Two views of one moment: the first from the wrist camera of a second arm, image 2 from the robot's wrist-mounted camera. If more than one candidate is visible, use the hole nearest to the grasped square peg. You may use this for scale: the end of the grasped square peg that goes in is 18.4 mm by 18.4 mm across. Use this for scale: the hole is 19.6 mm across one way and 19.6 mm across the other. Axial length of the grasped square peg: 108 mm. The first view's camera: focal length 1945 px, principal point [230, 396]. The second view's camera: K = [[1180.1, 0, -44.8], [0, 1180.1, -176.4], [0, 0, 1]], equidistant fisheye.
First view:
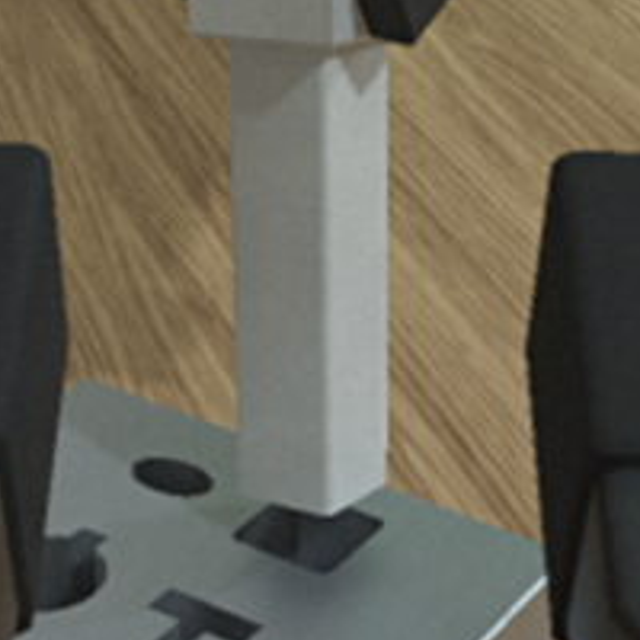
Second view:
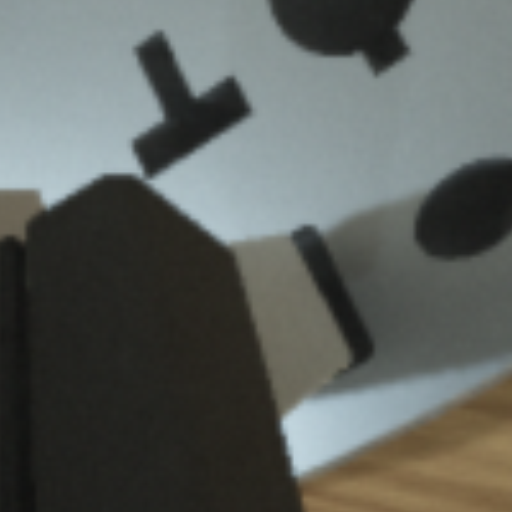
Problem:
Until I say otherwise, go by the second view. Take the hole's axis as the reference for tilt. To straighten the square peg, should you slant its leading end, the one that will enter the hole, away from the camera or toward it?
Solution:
toward
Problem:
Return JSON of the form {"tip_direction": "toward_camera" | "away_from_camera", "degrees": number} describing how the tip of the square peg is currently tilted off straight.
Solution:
{"tip_direction": "away_from_camera", "degrees": 10.0}
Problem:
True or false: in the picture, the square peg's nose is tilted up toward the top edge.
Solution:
True
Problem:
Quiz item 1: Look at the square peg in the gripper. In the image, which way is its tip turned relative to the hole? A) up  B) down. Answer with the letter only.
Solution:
A
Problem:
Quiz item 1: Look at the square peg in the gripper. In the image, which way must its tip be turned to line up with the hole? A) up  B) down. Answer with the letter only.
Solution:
B
